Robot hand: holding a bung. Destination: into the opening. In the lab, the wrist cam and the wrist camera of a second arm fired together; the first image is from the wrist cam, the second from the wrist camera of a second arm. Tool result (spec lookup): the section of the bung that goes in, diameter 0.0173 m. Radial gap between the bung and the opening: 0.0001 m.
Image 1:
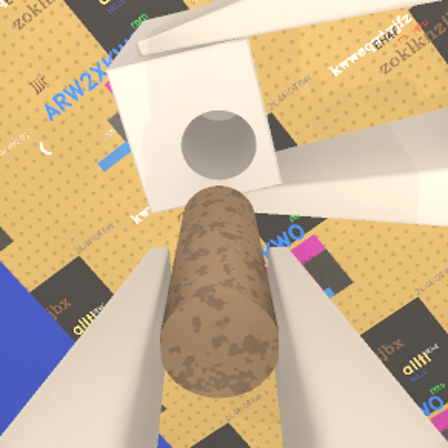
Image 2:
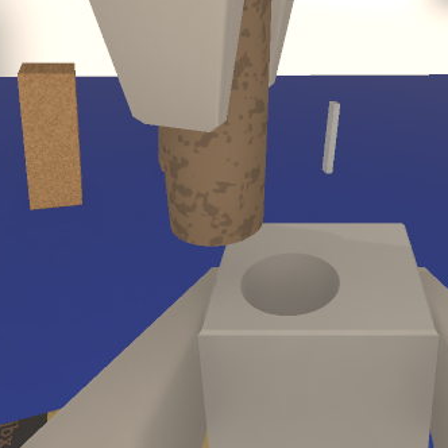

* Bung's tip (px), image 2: (217, 220)
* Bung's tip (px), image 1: (218, 219)

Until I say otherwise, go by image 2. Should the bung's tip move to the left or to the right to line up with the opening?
Right

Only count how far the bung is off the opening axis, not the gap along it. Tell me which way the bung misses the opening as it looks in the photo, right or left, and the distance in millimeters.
Left, 12 millimeters
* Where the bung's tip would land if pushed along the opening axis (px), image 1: (219, 196)
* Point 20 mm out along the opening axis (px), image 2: (288, 178)
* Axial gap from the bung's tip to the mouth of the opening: 10 mm

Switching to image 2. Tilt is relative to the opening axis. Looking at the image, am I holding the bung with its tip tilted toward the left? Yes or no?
Yes

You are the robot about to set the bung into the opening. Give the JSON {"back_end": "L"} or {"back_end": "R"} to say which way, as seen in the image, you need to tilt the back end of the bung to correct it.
{"back_end": "L"}

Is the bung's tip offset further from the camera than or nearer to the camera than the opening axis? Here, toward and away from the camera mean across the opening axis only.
Further

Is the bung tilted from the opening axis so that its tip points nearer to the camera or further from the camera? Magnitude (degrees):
Further, 1°
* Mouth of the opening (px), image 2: (290, 281)
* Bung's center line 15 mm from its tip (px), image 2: (215, 140)
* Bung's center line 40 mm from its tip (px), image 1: (219, 345)
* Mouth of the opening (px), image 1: (218, 145)
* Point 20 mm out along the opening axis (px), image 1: (218, 185)
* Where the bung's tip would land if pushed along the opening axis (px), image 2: (221, 270)

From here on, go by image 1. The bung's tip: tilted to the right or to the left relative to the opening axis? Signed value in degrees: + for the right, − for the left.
0
